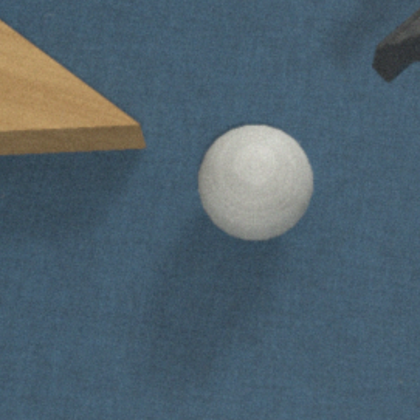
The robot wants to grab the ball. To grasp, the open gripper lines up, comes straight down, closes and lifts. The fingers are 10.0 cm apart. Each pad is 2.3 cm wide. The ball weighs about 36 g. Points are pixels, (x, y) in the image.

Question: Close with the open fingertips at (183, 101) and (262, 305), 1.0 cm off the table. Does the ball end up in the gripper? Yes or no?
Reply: Yes
